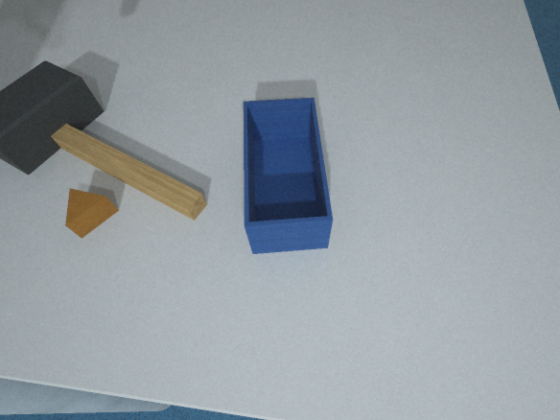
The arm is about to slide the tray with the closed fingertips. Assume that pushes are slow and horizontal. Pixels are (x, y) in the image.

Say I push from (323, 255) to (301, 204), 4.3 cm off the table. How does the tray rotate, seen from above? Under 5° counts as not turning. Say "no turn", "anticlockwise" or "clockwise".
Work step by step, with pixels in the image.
In the image, it goes mostly up.
The center of mass is at (284, 176). Projected to the push's height, it's at (284, 164).
The push's line passes through the center of mass.
Pushing up, through the center of mass, slides it with almost no turn.
Answer: no turn
